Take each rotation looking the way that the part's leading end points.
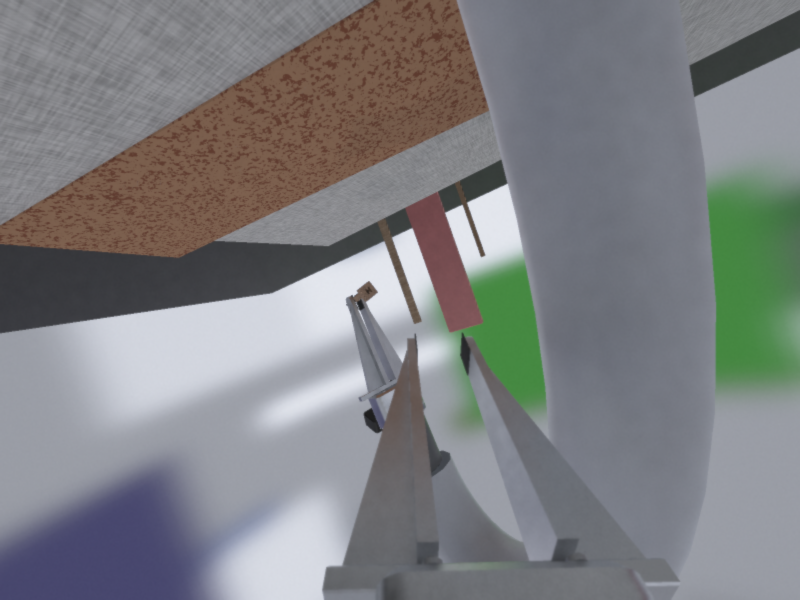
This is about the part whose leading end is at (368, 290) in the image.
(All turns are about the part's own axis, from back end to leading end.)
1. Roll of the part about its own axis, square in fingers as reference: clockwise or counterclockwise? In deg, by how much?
Clockwise, 19°
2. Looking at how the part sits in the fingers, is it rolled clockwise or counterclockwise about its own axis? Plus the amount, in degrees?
Clockwise, 19°
